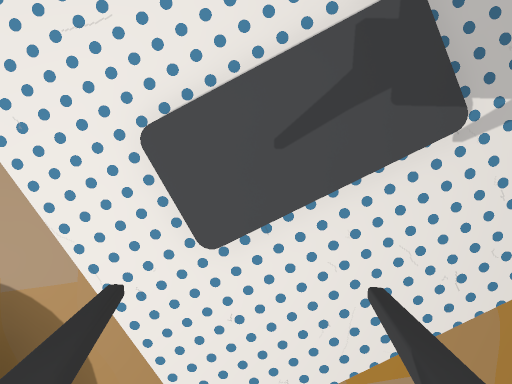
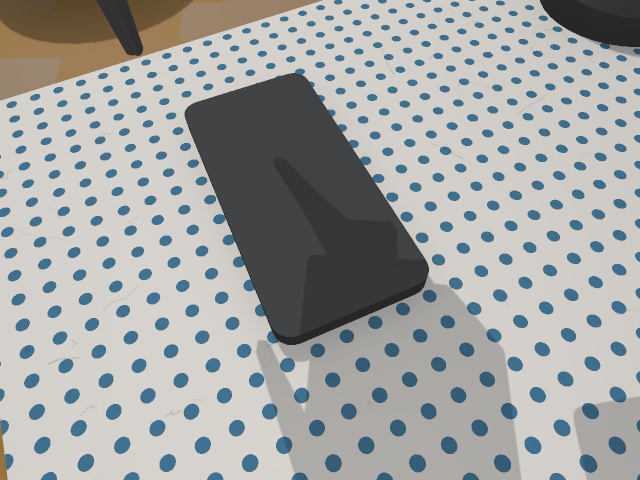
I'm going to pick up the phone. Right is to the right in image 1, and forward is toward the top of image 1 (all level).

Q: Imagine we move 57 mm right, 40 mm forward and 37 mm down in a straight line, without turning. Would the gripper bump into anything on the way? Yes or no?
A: No
